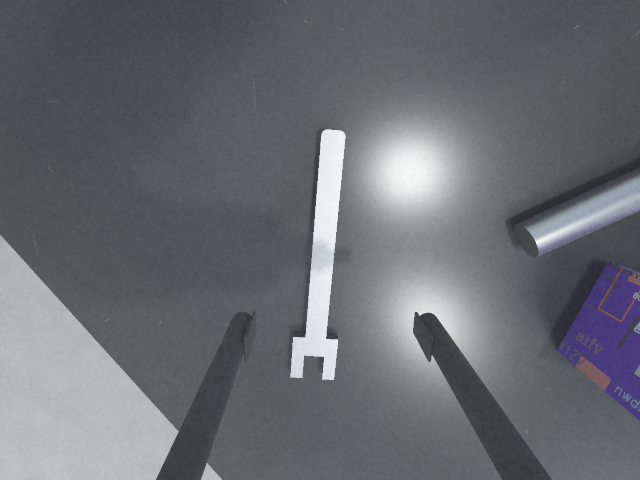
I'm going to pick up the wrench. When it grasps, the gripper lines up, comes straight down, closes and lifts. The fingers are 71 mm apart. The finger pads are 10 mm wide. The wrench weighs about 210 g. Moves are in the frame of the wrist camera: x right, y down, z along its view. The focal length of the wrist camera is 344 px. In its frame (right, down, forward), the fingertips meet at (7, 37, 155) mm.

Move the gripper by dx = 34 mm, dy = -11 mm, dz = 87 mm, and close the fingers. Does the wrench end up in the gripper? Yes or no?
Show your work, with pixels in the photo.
Open fingertips: (327, 276) and (428, 277)
Their height above the table: 6 mm
Way in: a finger hits the wrench at (327, 284).
Answer: No
